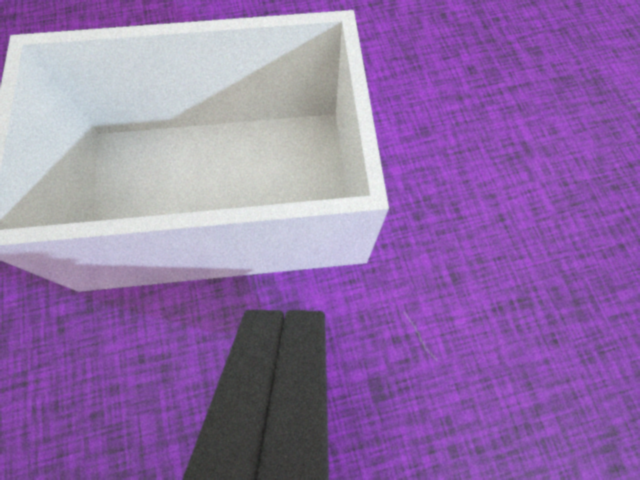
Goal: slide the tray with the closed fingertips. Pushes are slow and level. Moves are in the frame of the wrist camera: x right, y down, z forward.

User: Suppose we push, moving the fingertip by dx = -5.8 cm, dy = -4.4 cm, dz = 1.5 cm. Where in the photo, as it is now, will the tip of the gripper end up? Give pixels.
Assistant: (122, 199)

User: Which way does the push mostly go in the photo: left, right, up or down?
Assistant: left

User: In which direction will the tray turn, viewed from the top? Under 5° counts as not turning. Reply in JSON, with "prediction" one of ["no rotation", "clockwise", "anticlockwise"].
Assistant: {"prediction": "clockwise"}
